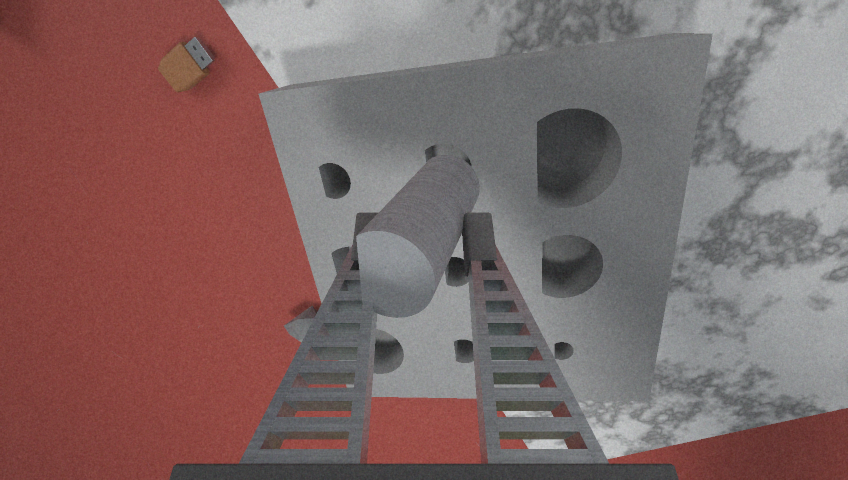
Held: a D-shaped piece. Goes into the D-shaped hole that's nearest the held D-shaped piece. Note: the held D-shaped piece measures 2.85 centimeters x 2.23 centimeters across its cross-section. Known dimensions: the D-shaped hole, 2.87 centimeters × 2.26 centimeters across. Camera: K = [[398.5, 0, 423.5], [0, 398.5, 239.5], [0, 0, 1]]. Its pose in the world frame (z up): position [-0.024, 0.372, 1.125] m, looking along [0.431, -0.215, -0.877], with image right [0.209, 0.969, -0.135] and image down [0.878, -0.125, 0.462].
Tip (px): (447, 186)
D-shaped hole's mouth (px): (443, 171)
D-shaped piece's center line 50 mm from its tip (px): (412, 237)
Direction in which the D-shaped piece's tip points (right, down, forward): [0.28, -0.45, 0.85]
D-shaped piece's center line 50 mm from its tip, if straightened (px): (434, 239)
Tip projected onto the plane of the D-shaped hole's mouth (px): (452, 167)
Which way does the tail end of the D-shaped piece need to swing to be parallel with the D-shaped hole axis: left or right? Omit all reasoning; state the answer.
Right
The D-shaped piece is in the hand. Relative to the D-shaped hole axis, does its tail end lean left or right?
Left
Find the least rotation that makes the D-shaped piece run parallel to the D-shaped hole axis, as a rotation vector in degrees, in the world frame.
[-8, 2, 0]
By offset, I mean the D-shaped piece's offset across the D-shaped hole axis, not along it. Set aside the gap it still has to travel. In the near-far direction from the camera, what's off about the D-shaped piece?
It's too near the camera.
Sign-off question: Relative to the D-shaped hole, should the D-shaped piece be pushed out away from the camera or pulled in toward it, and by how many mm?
Out away from the camera, 3.5 mm
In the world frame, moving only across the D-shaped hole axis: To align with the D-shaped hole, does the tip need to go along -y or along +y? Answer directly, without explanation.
-y
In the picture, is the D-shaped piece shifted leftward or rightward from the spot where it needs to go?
It's shifted rightward.
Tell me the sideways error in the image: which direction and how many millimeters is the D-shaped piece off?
Right, 3.4 mm
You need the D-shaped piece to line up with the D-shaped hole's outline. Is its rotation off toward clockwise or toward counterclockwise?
It's off toward clockwise.
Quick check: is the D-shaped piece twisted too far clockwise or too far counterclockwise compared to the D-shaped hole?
clockwise
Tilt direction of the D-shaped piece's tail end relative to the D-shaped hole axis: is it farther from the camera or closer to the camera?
Farther
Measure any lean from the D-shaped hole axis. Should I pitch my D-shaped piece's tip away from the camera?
Yes.
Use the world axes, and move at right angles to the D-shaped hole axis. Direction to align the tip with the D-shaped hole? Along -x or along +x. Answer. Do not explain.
+x
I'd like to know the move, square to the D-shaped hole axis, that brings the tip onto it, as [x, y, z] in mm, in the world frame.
[1.7, -4.6, 0.0]
